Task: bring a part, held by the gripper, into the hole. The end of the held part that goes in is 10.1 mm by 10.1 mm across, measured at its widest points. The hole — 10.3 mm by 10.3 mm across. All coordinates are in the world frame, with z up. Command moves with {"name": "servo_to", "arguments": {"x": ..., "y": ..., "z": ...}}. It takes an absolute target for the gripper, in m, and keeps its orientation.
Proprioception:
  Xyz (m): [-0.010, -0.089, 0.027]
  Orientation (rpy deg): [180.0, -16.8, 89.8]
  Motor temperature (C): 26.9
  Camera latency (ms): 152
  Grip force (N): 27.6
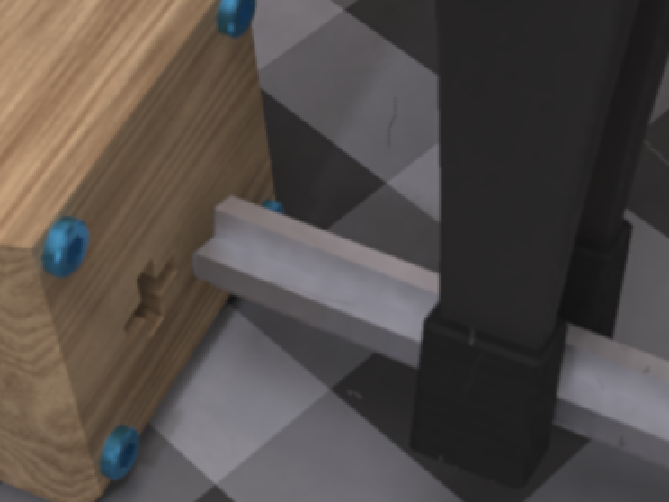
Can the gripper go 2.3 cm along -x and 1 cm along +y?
{"name": "servo_to", "arguments": {"x": -0.033, "y": -0.079, "z": 0.027}}
